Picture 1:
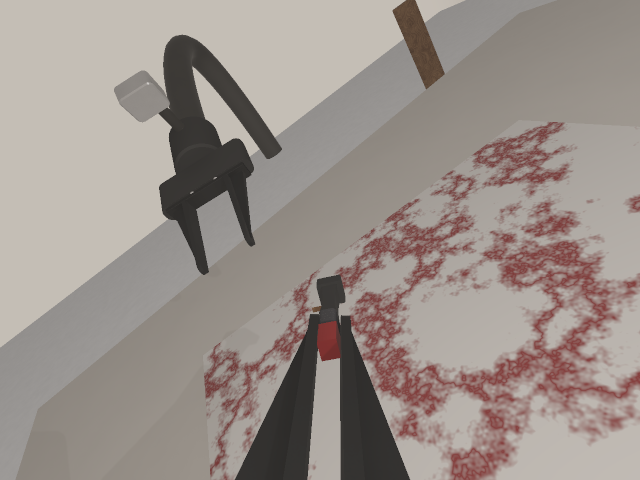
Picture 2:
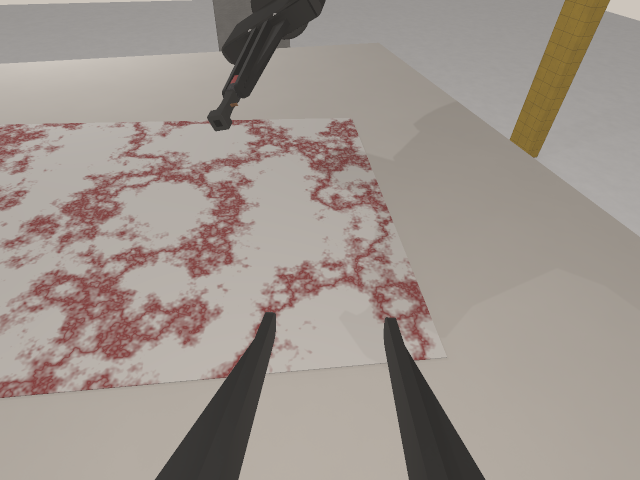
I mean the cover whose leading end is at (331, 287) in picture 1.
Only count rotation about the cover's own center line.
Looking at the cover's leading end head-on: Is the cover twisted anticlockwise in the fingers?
no
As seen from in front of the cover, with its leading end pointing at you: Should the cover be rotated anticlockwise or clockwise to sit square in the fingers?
anticlockwise
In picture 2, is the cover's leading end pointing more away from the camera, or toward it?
toward
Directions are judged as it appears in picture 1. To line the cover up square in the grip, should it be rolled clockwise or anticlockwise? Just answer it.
clockwise
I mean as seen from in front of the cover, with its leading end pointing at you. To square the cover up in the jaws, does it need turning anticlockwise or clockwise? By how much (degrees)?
anticlockwise, 15°
